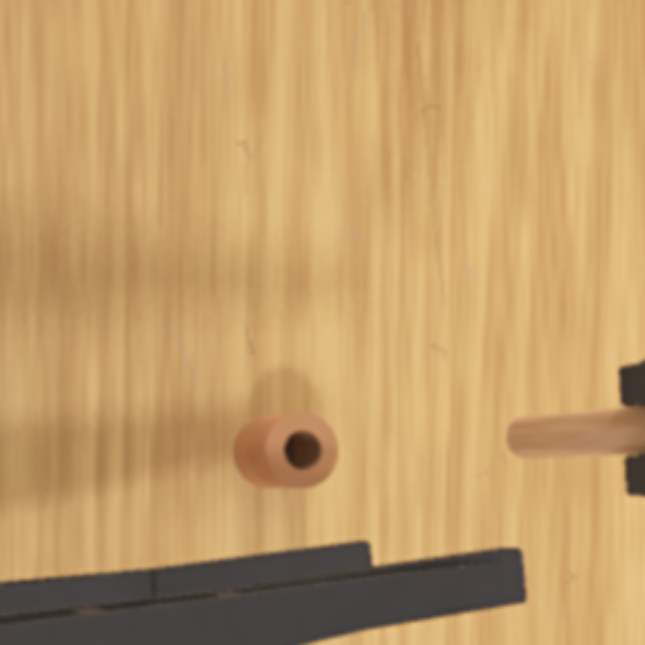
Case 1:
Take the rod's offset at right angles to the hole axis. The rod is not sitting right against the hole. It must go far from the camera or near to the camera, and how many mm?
Near to the camera, by 5.9 mm.
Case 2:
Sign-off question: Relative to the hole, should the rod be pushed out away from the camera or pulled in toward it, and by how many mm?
In toward the camera, 5.9 mm
